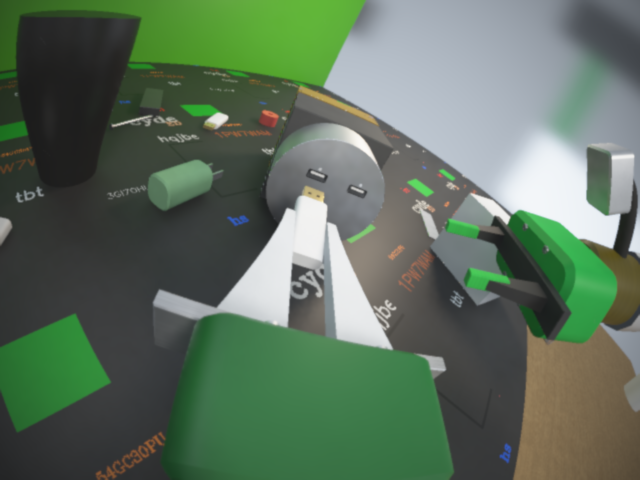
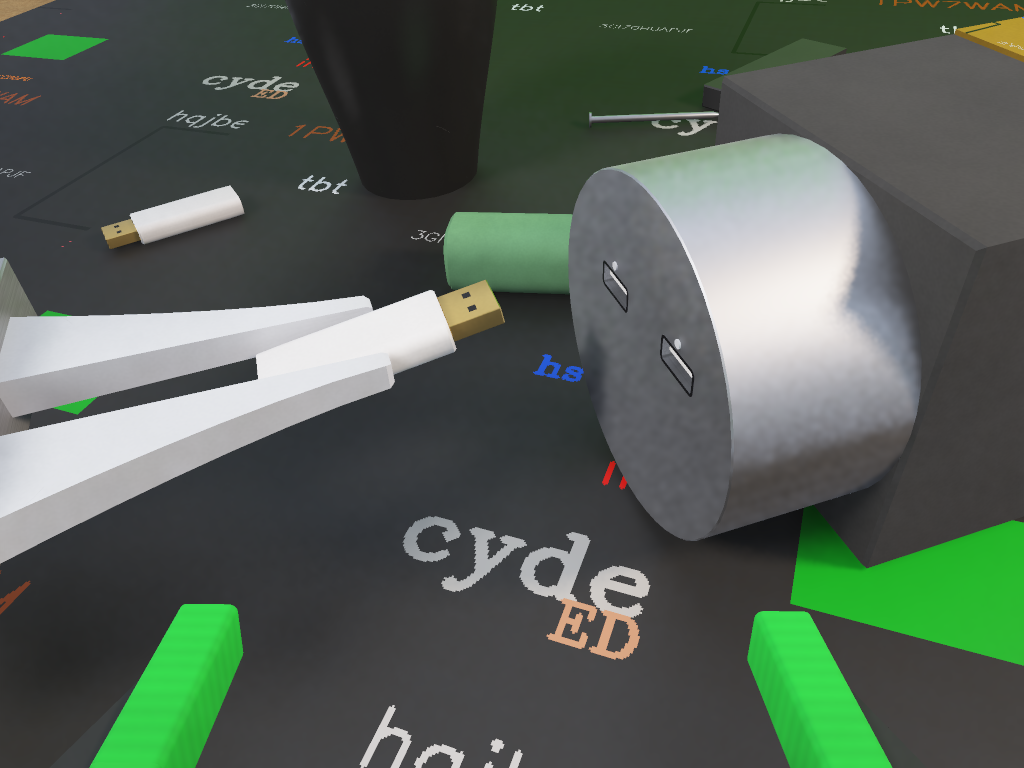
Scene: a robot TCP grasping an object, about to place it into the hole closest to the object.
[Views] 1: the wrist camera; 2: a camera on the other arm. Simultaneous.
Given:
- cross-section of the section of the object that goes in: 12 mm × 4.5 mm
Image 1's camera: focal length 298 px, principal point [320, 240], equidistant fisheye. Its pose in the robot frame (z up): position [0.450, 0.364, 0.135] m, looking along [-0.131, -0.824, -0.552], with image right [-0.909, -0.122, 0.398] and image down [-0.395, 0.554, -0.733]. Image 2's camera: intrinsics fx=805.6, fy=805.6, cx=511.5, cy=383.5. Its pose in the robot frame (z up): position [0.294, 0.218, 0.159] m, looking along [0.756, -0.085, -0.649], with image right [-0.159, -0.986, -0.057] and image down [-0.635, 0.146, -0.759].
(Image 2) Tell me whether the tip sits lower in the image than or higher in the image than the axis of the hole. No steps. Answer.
higher
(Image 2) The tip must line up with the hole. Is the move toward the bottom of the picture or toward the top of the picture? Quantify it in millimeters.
3 mm down
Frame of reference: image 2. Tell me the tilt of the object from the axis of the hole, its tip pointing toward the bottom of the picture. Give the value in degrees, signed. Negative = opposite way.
-7.2
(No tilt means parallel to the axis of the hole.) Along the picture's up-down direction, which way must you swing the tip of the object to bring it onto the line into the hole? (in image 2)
Downward
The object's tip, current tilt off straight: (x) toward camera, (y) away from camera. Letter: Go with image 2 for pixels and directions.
x
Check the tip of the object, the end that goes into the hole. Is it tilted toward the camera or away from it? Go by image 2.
Toward the camera
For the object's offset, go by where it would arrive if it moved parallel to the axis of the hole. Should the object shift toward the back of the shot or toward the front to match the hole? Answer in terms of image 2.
Toward the front
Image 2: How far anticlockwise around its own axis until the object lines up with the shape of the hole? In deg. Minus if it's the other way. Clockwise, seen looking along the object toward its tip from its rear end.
0.0
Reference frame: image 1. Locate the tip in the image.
[313, 191]
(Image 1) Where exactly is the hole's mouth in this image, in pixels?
[317, 175]
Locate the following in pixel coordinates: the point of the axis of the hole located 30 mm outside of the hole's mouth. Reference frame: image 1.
[317, 197]
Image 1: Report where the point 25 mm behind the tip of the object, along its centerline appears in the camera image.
[309, 219]
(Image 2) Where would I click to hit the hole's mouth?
[615, 286]
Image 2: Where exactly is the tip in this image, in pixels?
[495, 300]
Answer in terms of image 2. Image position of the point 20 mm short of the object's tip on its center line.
[410, 332]
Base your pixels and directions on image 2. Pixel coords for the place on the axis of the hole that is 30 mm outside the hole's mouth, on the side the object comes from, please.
[489, 315]
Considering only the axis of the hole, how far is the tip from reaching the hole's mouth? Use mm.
27 mm
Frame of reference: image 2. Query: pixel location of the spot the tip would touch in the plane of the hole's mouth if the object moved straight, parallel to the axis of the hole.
[609, 274]
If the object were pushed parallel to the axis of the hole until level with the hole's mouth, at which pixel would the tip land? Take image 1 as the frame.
[313, 172]
